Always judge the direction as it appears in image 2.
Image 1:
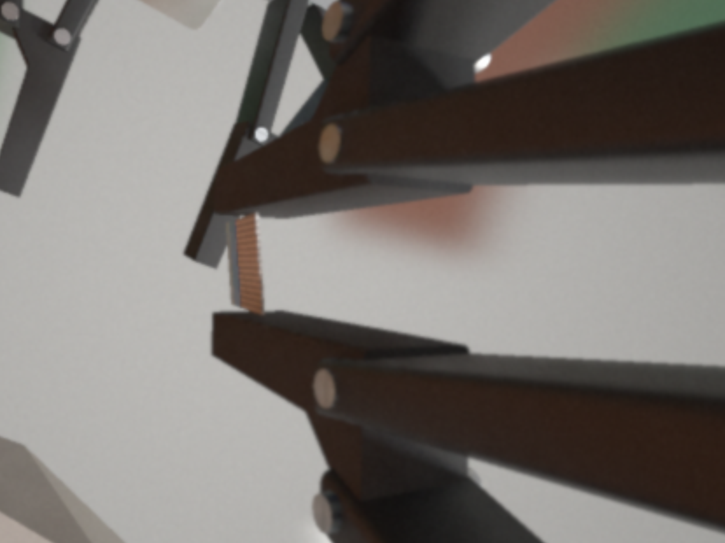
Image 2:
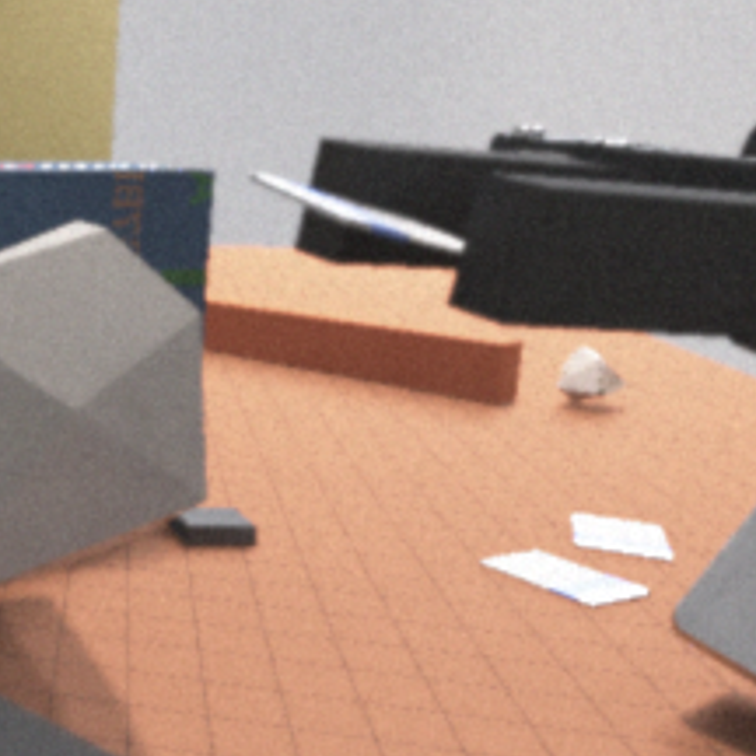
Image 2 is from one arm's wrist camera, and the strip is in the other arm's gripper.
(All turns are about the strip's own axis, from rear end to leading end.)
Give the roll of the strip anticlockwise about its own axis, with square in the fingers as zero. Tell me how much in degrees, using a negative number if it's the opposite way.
-5
